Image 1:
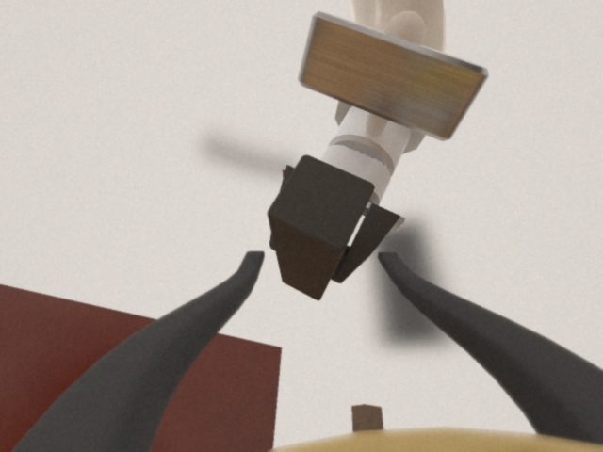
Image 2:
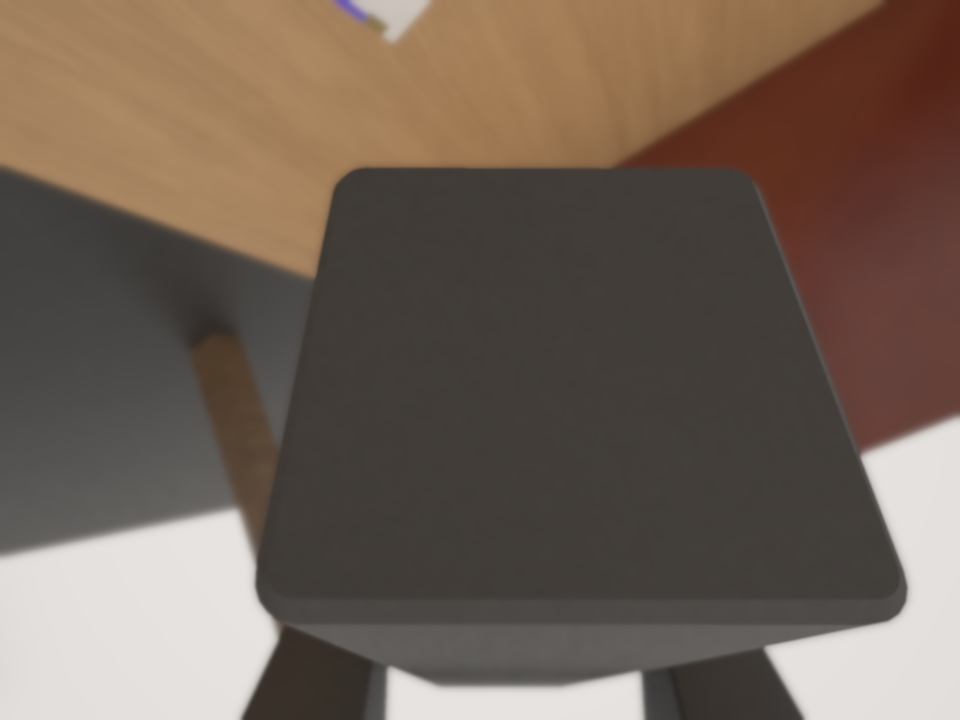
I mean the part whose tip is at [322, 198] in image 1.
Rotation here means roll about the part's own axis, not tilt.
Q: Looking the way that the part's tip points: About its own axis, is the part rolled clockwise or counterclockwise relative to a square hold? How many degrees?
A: 0°
